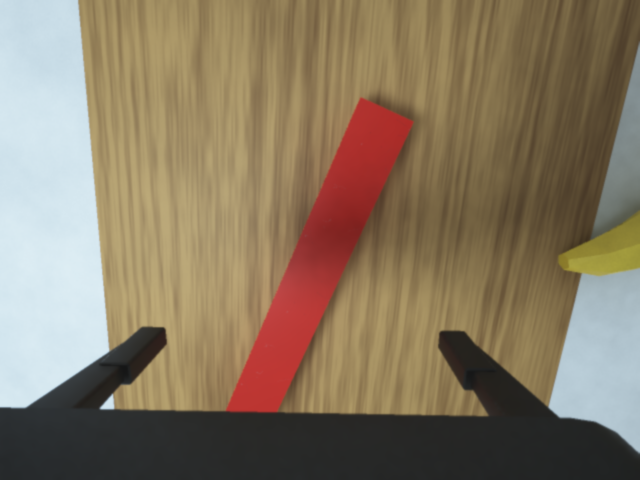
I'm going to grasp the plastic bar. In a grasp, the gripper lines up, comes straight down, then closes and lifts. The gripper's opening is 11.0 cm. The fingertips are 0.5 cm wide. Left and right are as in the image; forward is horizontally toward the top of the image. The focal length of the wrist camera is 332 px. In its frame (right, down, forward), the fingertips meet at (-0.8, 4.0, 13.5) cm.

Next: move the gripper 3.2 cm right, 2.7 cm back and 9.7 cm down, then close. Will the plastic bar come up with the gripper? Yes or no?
No
